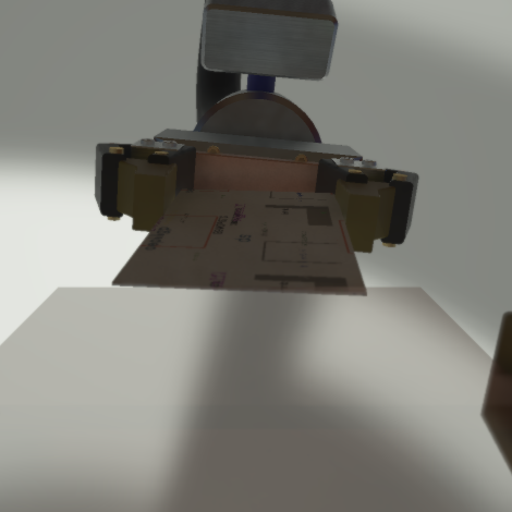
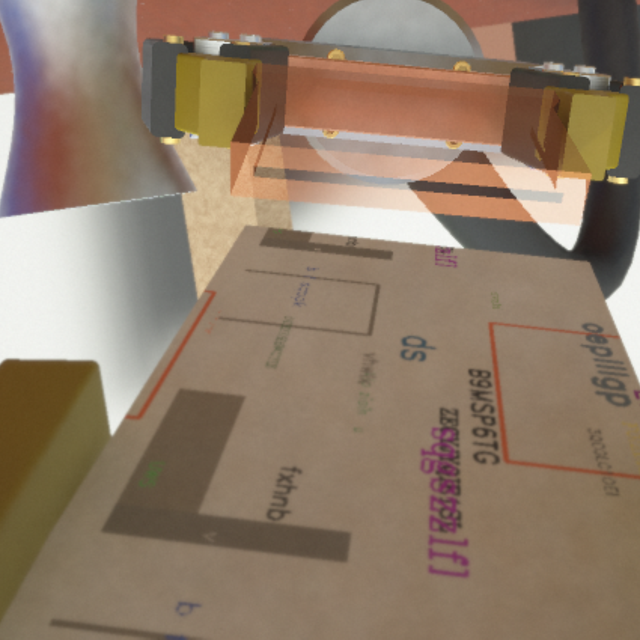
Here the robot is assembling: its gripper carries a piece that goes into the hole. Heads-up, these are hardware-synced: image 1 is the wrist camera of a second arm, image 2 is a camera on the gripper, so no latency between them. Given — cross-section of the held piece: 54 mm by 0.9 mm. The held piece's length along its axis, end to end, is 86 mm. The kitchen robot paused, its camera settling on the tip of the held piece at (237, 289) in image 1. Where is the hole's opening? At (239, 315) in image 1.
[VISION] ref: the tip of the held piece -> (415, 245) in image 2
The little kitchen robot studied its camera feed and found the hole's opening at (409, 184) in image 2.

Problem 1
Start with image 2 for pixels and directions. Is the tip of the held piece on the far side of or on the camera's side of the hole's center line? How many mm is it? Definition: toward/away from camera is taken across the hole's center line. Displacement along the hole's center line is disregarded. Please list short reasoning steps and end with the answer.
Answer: Image 2: tip at (415, 245), hole at (409, 184)
Image 1: tip at (237, 289), hole at (239, 315)
Let g be the gap along the axis, d the offset away from image 2's camera, and s the offset to the right in image 2
s ≈ 0.2 mm
In image 2 it looks 9.5 mm out along the axis: 0.41 g + 0.91 d = 9.5
In image 1 it looks 5.4 mm out along the axis: 0.35 g - 0.92 d + 0.17 s = 5.4
Solving: g = 19.6 mm, d = 1.6 mm
So: Far side, 1.6 mm
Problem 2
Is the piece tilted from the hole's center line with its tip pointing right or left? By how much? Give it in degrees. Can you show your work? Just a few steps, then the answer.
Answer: Tip at (415, 245)
50 mm back along its center line: (399, 438)
If it were straight, that would be at (434, 479)
The difference has a component of 31.2 px left
At about 9.96 px/mm, that's 31.2 / 9.96 = 3.1 mm
Its back end leans asin(3.1 / 50) = 4° that way, so its tip points right
So: Right, 4°
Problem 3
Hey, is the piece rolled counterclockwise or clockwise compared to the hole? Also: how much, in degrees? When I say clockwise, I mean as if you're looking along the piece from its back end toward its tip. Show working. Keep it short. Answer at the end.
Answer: Across its tip, its midline runs from (254, 227) to (579, 263)
Matched to the hole, that would run from (254, 226) to (579, 264)
So it's rolled about 1° counterclockwise
So: Counterclockwise, 1°
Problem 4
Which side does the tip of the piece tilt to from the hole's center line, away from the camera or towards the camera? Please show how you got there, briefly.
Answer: If it were straight, the piece would be seen about 29° from end-on
It's seen about 23° from end-on
Its back end leans 29 - 23 = 6° towards the camera, so its tip points away from the camera
So: Away
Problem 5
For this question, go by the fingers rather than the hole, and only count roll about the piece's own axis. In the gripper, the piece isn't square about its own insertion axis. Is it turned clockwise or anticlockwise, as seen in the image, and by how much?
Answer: clockwise, 5°
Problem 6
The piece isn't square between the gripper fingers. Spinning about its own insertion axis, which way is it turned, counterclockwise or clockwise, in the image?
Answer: clockwise
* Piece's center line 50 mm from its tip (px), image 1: (251, 221)
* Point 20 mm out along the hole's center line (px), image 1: (239, 281)
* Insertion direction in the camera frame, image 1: [0.00, 0.19, -0.98]
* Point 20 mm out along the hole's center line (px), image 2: (413, 237)
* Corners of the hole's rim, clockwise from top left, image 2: (255, 166), (562, 192), (559, 203), (255, 176)
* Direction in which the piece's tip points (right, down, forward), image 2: [0.08, -0.37, 0.93]
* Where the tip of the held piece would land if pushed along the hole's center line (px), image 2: (411, 193)
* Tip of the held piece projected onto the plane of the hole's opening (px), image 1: (236, 323)
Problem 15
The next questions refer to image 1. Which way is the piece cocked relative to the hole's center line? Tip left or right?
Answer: Left
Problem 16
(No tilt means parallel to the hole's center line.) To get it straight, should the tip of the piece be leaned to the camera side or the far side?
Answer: Lean it 5° to the camera side.
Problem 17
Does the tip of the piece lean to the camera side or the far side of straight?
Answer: It leans to the far side, by 5°.
